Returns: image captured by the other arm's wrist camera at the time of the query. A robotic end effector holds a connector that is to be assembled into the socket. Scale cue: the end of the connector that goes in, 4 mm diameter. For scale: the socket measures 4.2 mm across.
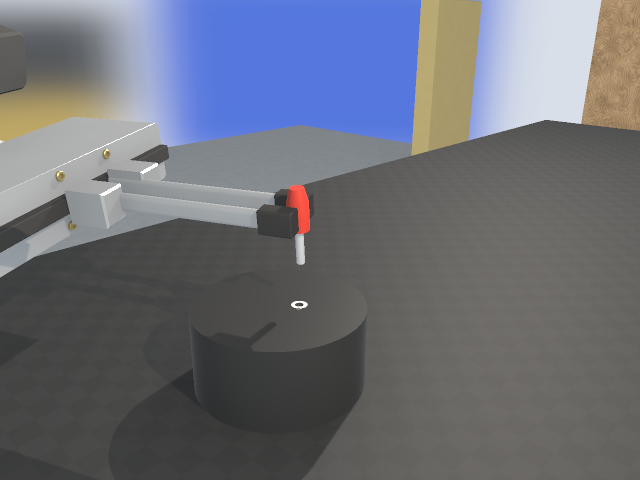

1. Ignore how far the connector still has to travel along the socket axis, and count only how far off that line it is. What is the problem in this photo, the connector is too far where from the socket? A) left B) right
B

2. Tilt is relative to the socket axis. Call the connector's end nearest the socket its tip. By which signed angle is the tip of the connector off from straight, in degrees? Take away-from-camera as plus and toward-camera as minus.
+6°

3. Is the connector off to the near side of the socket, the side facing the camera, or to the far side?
far

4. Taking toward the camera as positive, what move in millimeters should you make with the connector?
2.8 mm

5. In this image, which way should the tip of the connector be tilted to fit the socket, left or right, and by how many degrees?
Left, 3 degrees
